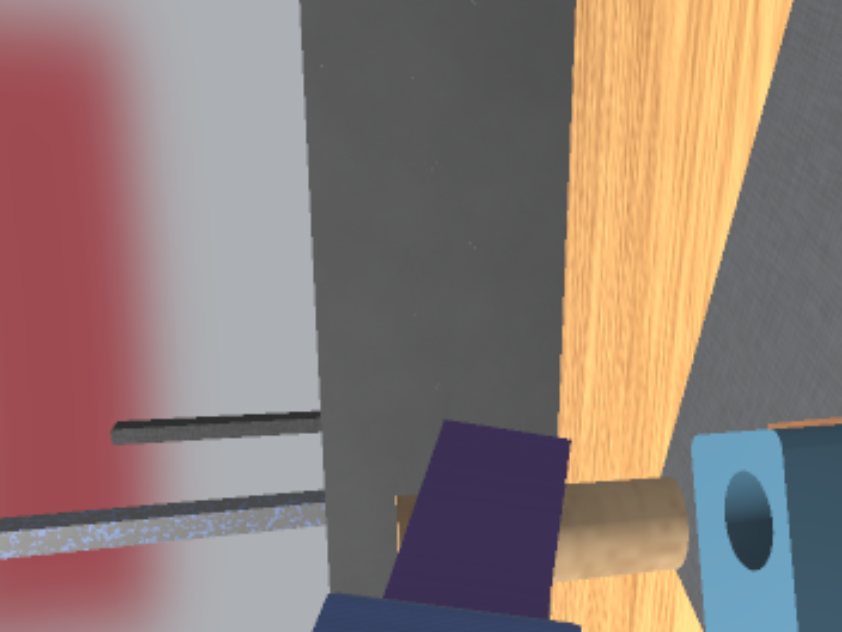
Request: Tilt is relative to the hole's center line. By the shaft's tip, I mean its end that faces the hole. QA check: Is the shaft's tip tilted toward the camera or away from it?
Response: The tip is tilted 3° toward the camera.

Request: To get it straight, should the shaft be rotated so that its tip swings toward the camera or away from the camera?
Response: Away from the camera

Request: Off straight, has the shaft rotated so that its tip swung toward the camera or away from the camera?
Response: Toward the camera

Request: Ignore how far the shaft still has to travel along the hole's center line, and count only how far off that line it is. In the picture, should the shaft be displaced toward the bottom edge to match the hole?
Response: Yes

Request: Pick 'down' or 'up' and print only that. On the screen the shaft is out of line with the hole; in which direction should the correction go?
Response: down

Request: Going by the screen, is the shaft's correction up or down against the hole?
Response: The correction is down on the screen.

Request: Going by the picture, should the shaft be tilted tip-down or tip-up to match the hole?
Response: tip-up
